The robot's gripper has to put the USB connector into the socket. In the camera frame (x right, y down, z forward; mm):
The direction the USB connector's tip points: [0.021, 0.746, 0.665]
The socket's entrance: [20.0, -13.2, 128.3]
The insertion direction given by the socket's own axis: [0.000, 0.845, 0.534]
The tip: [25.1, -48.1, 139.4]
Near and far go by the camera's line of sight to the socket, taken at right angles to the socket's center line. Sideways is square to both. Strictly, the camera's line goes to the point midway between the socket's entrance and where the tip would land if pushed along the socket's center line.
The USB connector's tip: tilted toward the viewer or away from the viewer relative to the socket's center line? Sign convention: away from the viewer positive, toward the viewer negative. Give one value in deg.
9
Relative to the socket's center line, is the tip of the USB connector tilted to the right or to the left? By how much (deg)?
0 degrees
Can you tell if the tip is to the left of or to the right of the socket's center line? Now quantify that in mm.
0 mm
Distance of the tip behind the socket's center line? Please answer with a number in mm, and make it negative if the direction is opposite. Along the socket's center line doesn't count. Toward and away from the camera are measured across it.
29
